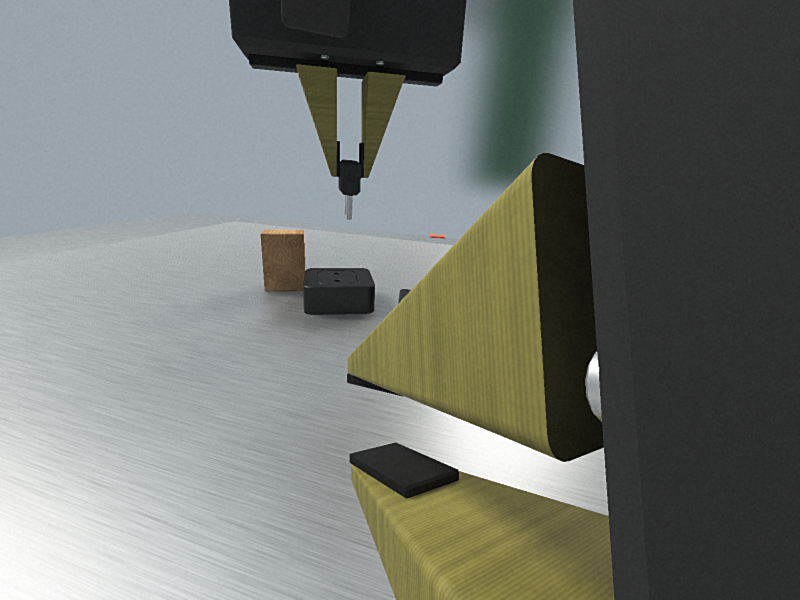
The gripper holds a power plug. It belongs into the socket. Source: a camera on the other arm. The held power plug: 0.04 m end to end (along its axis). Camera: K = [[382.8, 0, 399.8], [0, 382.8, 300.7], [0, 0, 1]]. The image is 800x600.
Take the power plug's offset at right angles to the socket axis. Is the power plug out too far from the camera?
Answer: Yes
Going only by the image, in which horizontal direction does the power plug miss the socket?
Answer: Rightward
